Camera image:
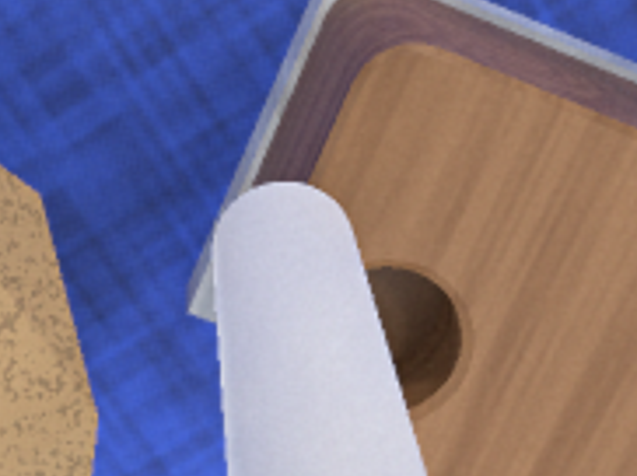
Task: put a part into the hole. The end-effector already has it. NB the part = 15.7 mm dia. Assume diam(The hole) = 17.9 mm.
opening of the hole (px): (384, 345)
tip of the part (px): (283, 250)
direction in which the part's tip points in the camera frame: [0.00, -0.39, 0.92]
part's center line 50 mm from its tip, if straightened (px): (316, 432)
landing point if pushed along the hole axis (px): (282, 247)
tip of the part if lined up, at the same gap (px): (385, 348)
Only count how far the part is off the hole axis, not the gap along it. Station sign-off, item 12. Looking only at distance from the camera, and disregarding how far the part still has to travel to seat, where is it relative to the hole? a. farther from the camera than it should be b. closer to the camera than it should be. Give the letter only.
b
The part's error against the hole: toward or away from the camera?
Toward
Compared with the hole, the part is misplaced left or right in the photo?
Left
